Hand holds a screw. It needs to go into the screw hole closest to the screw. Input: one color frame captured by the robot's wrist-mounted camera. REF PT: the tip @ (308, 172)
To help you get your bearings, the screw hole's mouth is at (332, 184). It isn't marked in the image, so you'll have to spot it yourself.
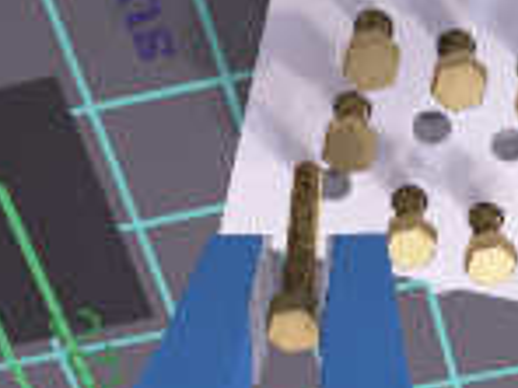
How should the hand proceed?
Tilt the screw's tail end 5 deg toward the viewer, pivoting on its tip. Shift the screw 3.4 mm to the right and 1.6 mm away from the viewer. Then guide it straight in.

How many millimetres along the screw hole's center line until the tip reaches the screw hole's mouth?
0.3 mm

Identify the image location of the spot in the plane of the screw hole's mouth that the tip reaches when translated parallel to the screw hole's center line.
(308, 171)
